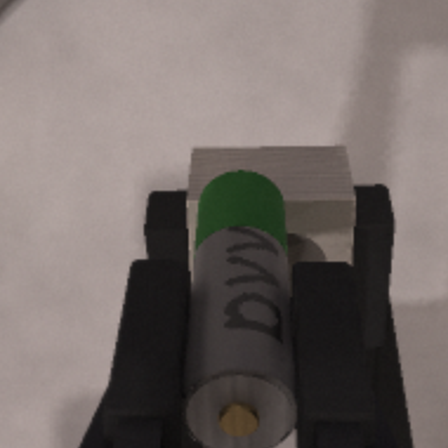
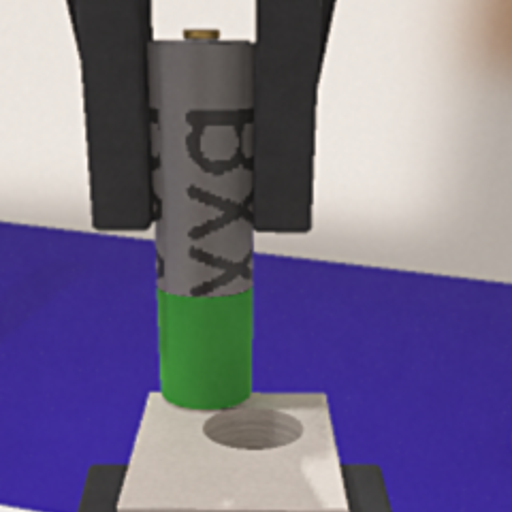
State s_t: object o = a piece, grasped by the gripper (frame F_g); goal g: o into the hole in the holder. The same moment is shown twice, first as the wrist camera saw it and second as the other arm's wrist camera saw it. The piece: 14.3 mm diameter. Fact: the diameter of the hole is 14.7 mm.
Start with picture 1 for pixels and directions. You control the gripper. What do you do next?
Move the piece 7 mm right and 13 mm farther from the camera. Then guide it straight in.
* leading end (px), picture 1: x=241, y=207
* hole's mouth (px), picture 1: x=285, y=268
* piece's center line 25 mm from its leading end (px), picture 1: x=240, y=295
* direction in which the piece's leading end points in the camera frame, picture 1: [0.03, -0.55, 0.83]
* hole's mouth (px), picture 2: x=253, y=427
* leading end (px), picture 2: x=206, y=393
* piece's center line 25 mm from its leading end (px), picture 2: x=204, y=233
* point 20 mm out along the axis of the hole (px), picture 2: x=254, y=291
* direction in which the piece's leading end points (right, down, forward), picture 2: [0.00, 0.89, 0.46]
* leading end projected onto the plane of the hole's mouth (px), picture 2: x=206, y=394
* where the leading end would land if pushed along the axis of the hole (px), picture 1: x=241, y=206
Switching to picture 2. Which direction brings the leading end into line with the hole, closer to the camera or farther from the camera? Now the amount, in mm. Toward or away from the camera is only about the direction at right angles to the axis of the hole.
13 mm closer
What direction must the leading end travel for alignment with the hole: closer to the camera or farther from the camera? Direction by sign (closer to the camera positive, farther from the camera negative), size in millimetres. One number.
13
